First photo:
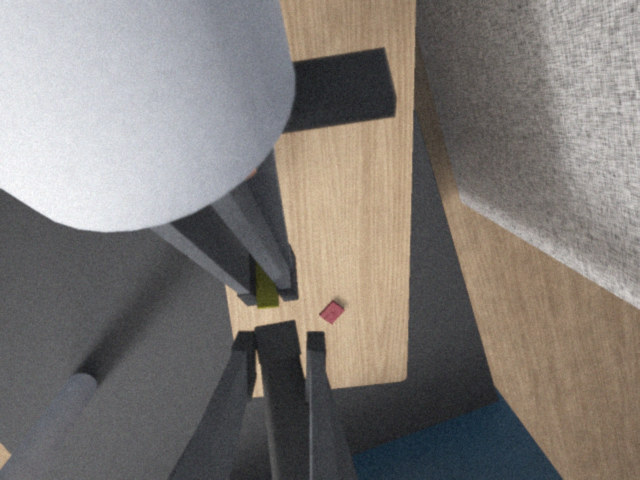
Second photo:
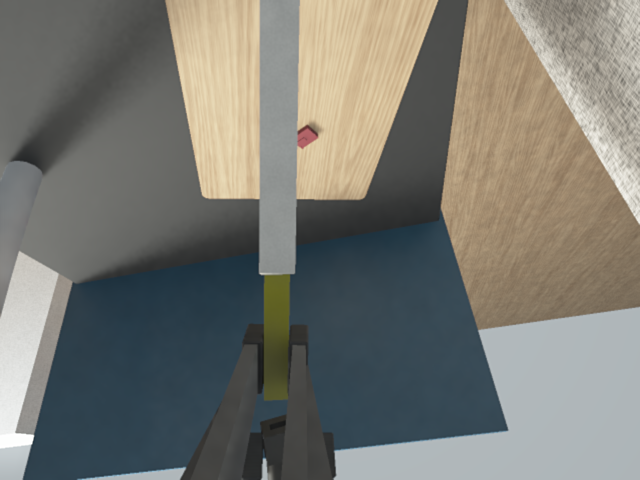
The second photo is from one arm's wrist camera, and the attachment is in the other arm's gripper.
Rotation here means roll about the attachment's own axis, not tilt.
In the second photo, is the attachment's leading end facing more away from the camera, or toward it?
toward
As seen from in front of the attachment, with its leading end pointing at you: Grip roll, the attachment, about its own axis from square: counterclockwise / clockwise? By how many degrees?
counterclockwise, 9°
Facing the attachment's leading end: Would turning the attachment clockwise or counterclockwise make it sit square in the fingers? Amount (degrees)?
clockwise, 9°
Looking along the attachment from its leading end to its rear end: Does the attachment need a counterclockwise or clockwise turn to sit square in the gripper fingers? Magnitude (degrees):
clockwise, 9°
